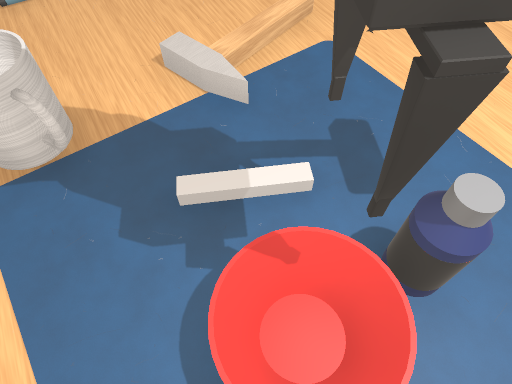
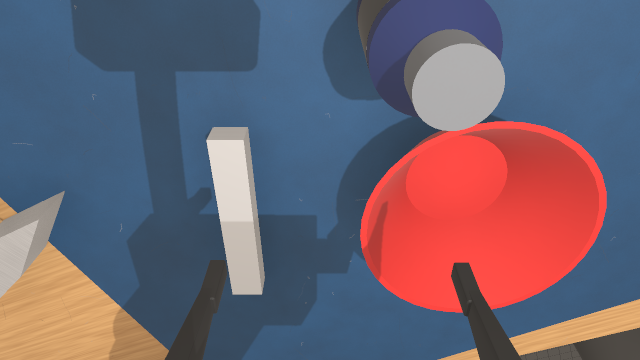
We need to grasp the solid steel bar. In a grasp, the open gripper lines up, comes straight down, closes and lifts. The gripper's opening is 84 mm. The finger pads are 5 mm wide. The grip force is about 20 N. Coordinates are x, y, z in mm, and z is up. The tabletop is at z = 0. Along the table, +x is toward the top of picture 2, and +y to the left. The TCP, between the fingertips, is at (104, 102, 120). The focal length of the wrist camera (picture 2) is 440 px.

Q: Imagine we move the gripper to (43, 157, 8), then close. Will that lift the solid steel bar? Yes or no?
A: Yes

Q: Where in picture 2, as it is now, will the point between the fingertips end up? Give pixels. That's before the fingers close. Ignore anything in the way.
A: (249, 217)

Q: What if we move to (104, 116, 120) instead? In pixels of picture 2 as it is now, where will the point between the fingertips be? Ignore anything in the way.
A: (300, 267)

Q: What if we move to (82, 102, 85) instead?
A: (336, 251)

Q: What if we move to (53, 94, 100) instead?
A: (351, 319)

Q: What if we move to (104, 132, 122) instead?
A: (258, 272)

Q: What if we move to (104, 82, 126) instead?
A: (393, 279)

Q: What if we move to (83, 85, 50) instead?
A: (367, 206)

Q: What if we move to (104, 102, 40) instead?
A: (335, 162)

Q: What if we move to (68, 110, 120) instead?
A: (318, 331)
